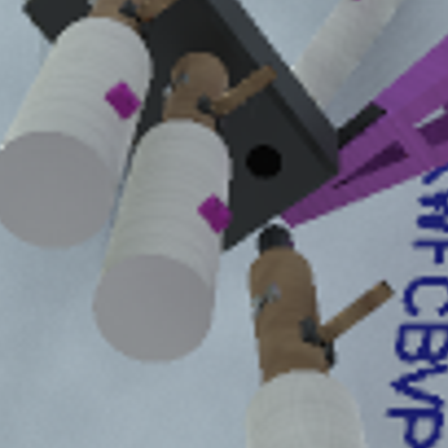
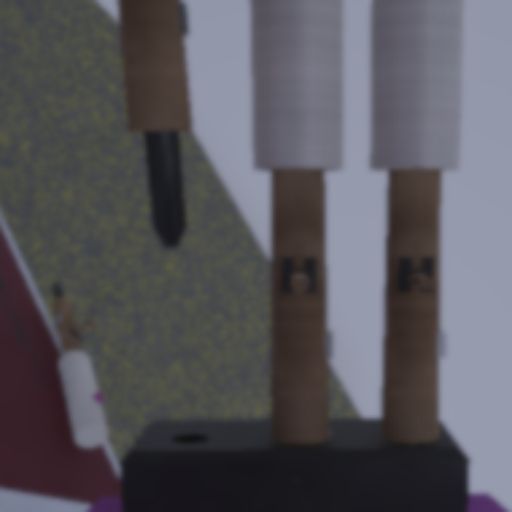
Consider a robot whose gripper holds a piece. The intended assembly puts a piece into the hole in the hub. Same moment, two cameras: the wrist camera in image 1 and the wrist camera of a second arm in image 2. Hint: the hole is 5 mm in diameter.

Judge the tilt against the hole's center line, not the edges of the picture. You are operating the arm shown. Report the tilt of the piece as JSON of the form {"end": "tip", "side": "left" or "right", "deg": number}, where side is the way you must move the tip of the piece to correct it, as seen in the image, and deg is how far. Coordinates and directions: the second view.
{"end": "tip", "side": "left", "deg": 3}

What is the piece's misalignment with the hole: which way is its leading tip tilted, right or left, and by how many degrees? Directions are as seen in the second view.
Right, 3 degrees

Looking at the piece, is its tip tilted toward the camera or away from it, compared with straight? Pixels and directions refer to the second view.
away

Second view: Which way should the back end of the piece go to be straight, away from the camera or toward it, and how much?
Away from the camera, 3 degrees.

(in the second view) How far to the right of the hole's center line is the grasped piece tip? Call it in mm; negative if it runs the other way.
-1.5

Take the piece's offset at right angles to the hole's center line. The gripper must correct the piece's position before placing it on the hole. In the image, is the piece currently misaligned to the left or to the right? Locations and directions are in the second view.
To the left
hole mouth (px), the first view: x=264, y=162
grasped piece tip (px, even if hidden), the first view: x=273, y=233
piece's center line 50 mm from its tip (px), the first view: x=303, y=431
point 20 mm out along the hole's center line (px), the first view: x=260, y=215
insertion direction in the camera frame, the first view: [-0.04, -0.47, 0.88]
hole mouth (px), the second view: x=190, y=438
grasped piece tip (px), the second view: x=171, y=247
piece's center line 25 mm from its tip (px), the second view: x=152, y=30
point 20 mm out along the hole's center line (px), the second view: x=185, y=286
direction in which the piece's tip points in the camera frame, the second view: [0.04, 0.96, 0.28]
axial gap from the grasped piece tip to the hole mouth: 24.9 mm
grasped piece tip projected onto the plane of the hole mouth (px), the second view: x=179, y=440
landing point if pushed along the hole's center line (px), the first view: x=276, y=165
